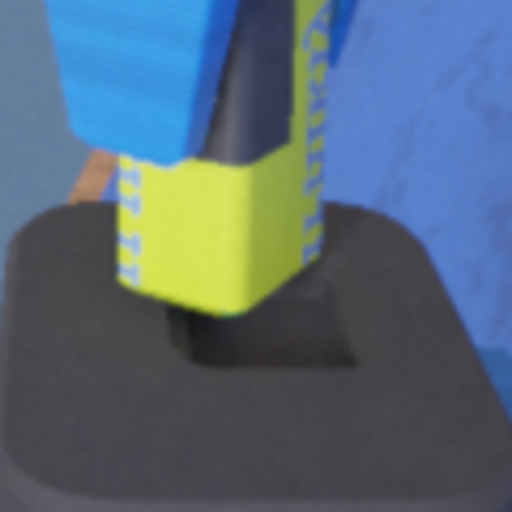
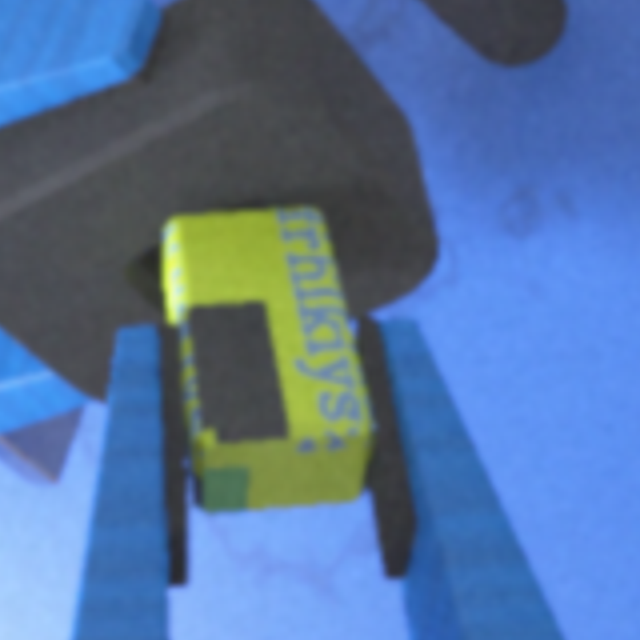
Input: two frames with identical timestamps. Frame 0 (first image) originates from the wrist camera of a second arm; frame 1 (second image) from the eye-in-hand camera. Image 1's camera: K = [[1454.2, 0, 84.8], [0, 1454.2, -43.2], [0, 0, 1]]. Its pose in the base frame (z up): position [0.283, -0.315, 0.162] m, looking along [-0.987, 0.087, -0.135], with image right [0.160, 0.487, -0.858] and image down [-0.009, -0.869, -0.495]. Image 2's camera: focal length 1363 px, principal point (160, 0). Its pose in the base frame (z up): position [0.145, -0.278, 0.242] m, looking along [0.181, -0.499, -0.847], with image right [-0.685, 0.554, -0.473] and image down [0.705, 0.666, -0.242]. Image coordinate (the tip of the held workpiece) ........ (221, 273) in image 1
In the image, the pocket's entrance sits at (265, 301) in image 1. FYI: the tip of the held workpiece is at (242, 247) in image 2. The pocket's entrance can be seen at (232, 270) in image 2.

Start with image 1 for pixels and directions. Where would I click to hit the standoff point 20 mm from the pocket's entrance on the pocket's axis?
(275, 38)
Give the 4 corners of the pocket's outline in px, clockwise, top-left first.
(180, 253), (326, 253), (362, 356), (194, 356)
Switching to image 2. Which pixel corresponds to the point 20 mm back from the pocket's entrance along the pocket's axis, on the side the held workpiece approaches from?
(247, 459)
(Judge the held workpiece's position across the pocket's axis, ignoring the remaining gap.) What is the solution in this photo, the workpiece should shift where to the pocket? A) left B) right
A
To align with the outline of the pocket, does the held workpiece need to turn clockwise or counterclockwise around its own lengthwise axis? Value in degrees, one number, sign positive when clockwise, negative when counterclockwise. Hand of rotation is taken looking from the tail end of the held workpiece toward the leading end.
-35
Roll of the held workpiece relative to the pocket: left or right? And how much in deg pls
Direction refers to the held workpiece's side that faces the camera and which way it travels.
35° right
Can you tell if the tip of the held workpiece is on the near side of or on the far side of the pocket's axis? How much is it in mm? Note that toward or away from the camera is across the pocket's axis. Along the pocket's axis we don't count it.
3.9 mm to the near side
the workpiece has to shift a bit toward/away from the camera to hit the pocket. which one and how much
away, 3.9 mm
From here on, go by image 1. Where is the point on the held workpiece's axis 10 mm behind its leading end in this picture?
(224, 143)
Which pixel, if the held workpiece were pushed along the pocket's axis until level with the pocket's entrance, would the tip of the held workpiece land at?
(221, 281)
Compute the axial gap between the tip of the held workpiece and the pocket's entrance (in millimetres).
0.7
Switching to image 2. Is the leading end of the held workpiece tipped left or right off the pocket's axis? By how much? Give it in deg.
4° left
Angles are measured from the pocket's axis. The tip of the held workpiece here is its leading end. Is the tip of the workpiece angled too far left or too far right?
Too far left
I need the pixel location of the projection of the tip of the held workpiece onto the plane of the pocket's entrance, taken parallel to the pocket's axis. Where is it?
(241, 241)
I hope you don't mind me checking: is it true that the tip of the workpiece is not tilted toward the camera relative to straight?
Yes
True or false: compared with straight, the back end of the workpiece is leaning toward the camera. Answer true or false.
true
